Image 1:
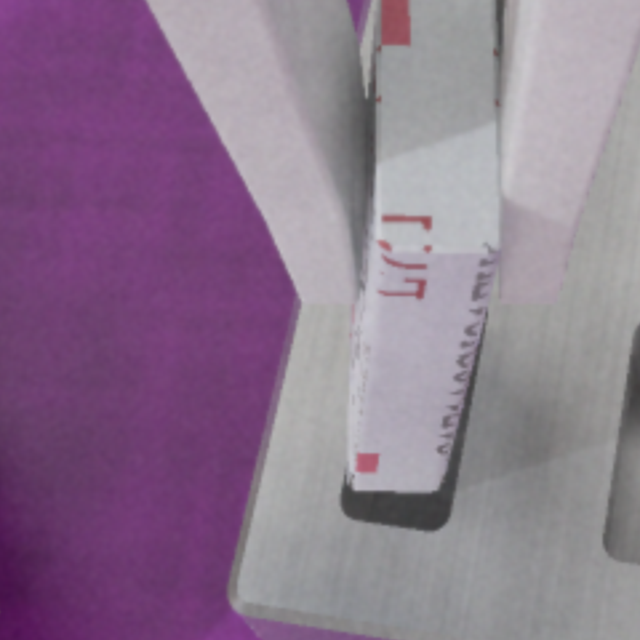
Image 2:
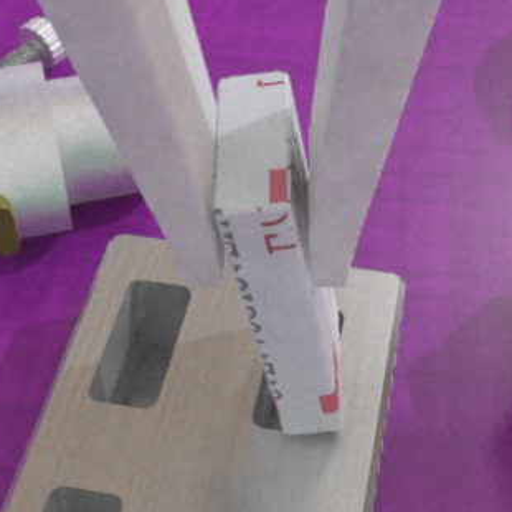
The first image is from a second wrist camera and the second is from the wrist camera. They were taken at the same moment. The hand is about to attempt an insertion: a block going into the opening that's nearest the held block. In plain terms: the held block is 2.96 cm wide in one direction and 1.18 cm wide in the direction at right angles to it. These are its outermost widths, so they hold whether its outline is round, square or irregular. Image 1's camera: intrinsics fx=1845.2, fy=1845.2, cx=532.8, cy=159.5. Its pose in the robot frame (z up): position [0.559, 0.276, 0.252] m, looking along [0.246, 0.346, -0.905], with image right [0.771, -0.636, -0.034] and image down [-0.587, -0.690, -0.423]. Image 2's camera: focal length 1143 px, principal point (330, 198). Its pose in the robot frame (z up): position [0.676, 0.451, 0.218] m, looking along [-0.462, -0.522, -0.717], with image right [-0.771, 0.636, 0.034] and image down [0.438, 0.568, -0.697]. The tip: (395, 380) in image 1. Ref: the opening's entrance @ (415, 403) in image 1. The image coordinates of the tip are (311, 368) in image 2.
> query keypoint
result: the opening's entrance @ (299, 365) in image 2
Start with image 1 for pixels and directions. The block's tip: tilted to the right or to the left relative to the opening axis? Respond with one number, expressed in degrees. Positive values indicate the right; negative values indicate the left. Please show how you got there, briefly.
Tip at (395, 380)
50 mm back along its center line: (424, 198)
If it were straight, that would be at (345, 226)
The difference has a component of 83.9 px to the right
At about 9.75 px/mm, that's 83.9 / 9.75 = 8.6 mm
Its tail end leans asin(8.6 / 50) = 10° that way, so its tip points to the left
Answer: -10

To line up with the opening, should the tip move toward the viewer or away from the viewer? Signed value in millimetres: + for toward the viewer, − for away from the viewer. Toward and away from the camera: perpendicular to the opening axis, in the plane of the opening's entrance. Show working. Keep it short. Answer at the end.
Image 1: tip at (395, 380), opening at (415, 403)
Image 2: tip at (311, 368), opening at (299, 365)
Let g be the gap along the axis, d the offset away from image 1's camera, and s the offset to the right in image 1
s ≈ -1.6 mm
In image 1 it looks 3.6 mm out along the axis: 0.32 g + 0.95 d + 0.01 s = 3.6
In image 2 it looks -0.5 mm out along the axis: 0.59 g - 0.77 d - 0.25 s = -0.5
Solving: g = 2.4 mm, d = 3.0 mm
Answer: +3.0

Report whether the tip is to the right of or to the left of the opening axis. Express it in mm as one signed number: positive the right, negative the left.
-1.6

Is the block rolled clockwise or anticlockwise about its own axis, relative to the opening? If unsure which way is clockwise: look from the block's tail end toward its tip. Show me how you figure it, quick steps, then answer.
Across its tip, its midline runs from (352, 379) to (437, 380)
Matched to the opening, that would run from (353, 372) to (437, 388)
So it's rolled about 11° anticlockwise
Answer: anticlockwise

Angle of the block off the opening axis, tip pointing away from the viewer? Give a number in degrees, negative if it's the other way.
-1

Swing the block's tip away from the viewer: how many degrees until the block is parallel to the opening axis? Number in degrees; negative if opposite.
+1

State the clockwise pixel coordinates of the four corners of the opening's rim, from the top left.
(385, 280), (491, 295), (447, 534), (335, 517)

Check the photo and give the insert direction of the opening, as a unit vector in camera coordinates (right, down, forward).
[0.03, 0.42, 0.91]

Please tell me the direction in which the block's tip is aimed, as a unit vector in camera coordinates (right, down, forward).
[-0.13, 0.48, 0.87]

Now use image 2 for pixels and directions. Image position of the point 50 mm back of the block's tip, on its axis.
(270, 210)

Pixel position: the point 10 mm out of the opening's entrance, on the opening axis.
(300, 335)

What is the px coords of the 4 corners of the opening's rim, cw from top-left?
(280, 300), (346, 310), (320, 437), (249, 426)

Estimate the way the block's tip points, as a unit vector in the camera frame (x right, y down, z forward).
[0.13, 0.64, 0.76]

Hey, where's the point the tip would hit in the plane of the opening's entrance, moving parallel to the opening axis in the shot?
(311, 375)

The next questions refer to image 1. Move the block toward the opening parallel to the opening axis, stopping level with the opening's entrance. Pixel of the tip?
(397, 386)

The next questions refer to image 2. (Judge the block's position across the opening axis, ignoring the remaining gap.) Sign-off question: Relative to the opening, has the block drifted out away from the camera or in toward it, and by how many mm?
In toward the camera, 2.3 mm
